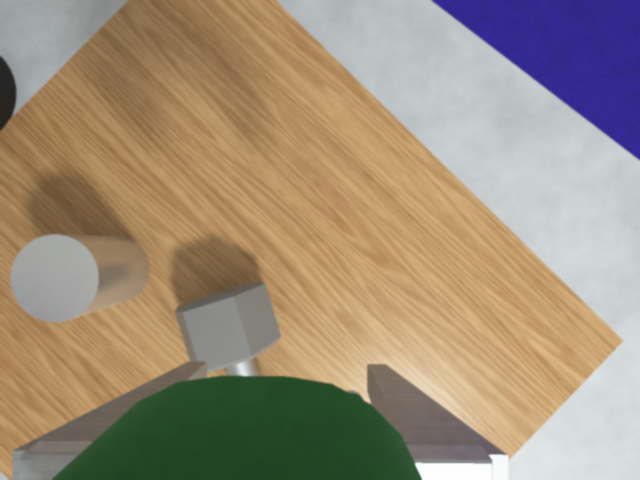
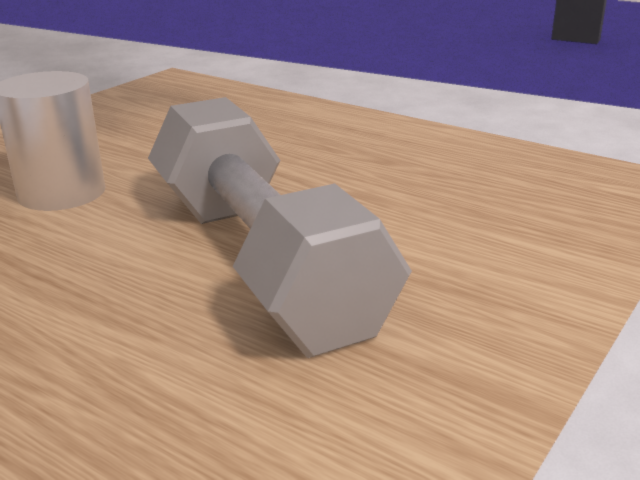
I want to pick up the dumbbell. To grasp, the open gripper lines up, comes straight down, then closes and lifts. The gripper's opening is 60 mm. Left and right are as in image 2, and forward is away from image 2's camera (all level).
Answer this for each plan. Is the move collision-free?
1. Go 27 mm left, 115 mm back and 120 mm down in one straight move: Yes
